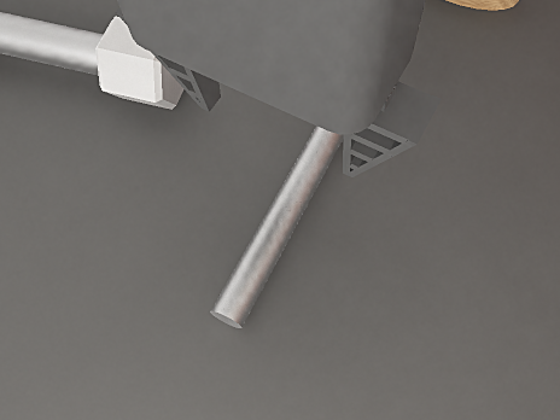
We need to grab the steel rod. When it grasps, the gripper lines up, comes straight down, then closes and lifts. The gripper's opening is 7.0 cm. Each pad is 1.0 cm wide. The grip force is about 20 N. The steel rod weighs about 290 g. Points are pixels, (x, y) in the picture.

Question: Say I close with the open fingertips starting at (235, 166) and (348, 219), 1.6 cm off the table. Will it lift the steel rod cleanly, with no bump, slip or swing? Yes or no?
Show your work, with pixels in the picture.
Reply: Way in: clear.
The fingers overlap it by 0.2 cm from their tips.
They meet a corner or a slope.
That's too steep for friction to hold.
Answer: No
